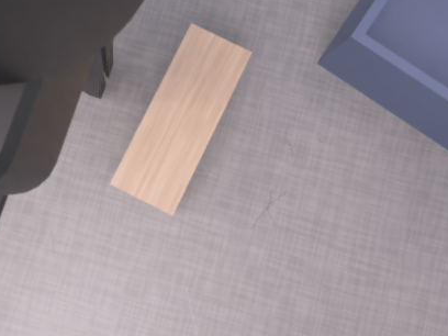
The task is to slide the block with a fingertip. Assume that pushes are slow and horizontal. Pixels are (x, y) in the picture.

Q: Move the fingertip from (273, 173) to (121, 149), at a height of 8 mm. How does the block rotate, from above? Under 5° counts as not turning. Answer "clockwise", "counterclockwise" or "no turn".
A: clockwise
